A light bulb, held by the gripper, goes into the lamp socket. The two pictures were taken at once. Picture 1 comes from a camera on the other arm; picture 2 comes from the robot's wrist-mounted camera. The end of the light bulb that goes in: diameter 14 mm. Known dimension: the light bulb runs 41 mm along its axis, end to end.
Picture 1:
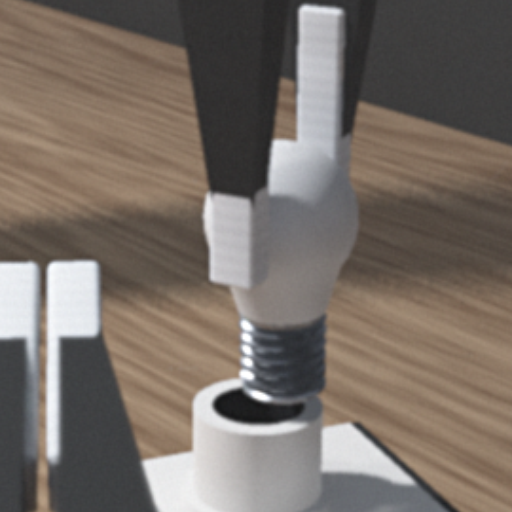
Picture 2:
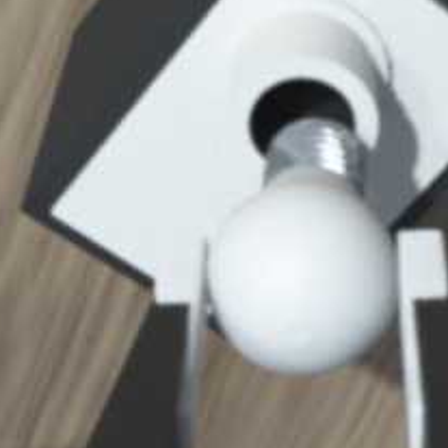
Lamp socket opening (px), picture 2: (302, 125)
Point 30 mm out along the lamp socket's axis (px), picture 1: (260, 230)
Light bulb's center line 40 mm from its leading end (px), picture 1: (280, 150)
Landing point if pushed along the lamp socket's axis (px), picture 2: (316, 148)
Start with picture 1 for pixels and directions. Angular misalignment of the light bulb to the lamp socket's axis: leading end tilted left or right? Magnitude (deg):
Right, 2°
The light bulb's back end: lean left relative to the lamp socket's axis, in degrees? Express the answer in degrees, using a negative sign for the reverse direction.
2
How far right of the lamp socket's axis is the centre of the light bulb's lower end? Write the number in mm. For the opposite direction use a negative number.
4
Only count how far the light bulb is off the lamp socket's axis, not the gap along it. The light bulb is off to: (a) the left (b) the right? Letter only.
b
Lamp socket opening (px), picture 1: (258, 405)
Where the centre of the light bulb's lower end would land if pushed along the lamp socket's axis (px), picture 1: (283, 405)
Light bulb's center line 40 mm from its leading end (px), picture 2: (296, 329)
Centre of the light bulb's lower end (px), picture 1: (283, 385)
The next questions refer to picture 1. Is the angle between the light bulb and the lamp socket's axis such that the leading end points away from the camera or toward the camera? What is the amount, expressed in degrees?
Away, 3°
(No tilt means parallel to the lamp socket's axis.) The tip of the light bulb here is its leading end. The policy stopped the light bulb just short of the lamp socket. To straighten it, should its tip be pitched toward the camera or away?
Its tip should be pitched toward the camera.
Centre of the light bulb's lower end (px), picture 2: (316, 161)
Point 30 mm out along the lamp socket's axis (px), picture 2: (300, 242)
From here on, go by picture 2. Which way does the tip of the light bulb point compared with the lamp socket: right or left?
Right
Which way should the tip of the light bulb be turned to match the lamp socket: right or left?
Left
